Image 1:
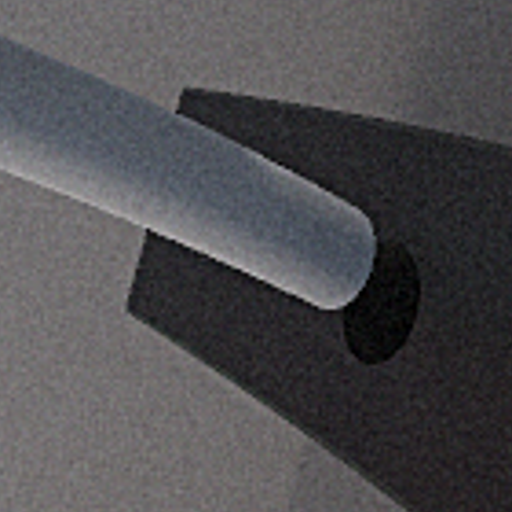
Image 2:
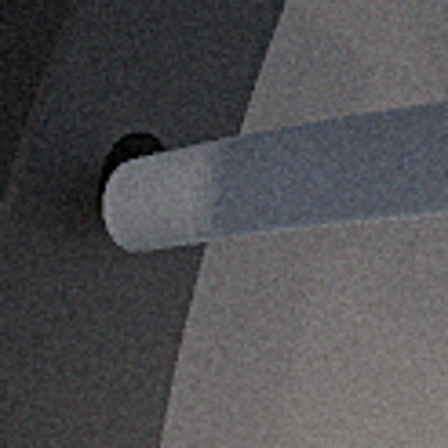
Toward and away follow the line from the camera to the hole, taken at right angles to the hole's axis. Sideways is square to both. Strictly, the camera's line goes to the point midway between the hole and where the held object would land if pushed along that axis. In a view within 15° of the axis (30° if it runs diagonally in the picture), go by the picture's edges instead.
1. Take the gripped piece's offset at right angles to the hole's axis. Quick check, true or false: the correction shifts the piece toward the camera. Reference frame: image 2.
False
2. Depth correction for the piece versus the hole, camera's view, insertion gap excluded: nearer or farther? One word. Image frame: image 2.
farther
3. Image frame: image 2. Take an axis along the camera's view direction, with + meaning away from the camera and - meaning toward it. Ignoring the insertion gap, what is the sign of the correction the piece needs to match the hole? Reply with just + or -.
+
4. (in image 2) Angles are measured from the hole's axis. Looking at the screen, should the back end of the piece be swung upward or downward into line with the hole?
downward
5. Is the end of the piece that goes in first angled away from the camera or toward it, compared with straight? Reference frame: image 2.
away
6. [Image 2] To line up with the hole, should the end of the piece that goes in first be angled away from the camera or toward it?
toward
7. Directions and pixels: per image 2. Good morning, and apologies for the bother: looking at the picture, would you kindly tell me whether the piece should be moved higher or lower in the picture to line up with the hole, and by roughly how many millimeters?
Higher, by 2.6 mm
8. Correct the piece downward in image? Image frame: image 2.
No
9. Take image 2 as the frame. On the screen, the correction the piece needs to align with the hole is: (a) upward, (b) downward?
(a) upward
